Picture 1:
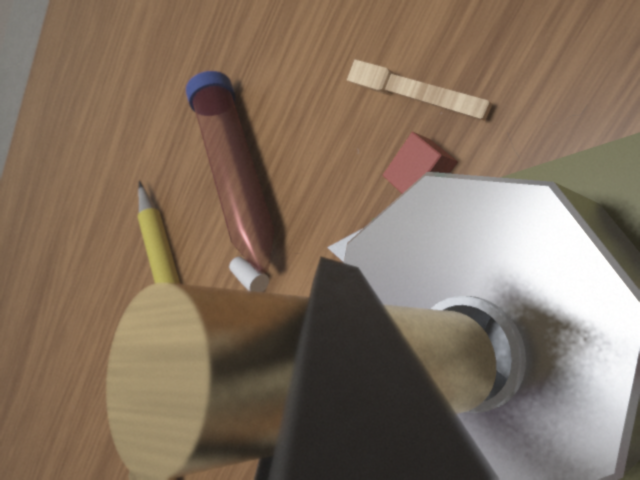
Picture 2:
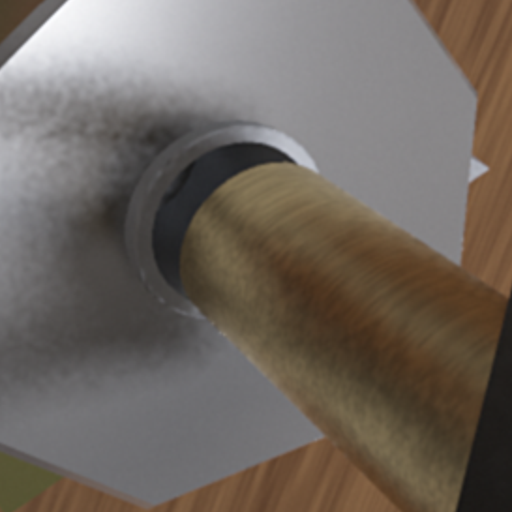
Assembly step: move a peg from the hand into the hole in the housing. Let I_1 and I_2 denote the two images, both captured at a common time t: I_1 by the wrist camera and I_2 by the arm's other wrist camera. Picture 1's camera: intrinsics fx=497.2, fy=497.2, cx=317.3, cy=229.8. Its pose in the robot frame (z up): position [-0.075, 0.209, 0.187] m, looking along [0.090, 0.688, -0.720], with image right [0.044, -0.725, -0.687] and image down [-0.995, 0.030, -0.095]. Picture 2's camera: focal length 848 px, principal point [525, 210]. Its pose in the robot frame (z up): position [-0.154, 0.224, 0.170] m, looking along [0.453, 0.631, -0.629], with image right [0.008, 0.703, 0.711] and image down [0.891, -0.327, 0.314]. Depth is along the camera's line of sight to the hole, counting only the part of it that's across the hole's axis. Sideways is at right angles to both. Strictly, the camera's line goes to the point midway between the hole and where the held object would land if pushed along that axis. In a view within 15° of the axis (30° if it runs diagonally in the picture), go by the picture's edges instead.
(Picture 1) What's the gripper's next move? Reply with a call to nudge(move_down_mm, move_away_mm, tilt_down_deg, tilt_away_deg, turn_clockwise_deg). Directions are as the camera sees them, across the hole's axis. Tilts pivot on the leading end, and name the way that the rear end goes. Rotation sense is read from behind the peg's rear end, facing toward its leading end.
nudge(-1.2, 0.7, 3, 3, 0)
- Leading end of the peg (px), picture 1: [448, 360]
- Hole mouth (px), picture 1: [463, 353]
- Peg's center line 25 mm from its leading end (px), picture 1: [393, 364]
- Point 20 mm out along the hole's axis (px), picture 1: [424, 360]
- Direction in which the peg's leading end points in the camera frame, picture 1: [0.66, 0.16, 0.73]
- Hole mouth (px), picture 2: [238, 225]
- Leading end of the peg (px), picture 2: [266, 245]
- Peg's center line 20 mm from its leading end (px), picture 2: [346, 309]
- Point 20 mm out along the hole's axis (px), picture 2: [311, 273]
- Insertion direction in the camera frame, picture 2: [-0.71, -0.31, 0.63]
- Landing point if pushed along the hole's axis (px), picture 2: [231, 222]
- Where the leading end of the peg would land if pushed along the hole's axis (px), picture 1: [467, 357]
